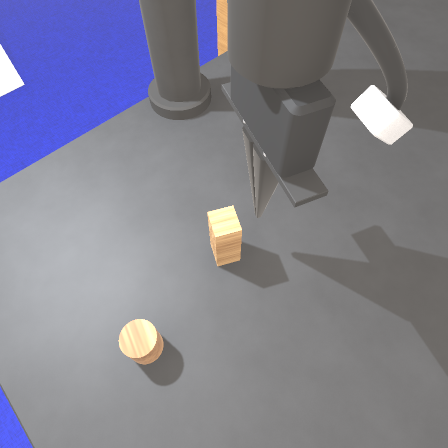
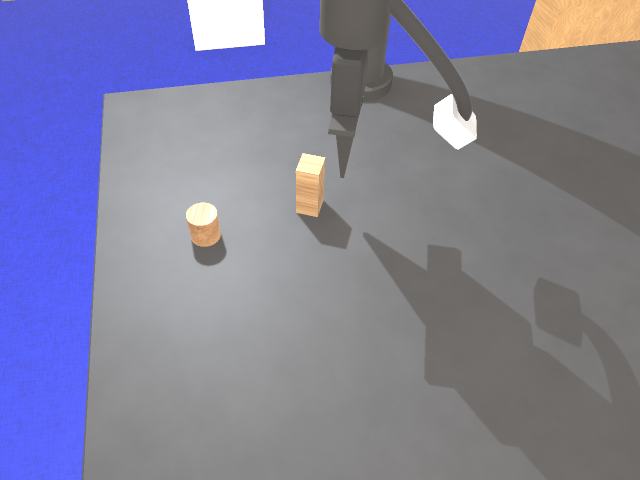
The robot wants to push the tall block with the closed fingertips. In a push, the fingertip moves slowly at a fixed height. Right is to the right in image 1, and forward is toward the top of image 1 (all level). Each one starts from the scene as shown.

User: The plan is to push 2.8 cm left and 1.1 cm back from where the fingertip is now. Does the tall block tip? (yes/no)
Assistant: yes

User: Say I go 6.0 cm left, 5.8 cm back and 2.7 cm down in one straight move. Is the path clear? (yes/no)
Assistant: no

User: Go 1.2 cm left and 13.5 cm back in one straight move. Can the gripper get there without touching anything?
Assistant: Yes.
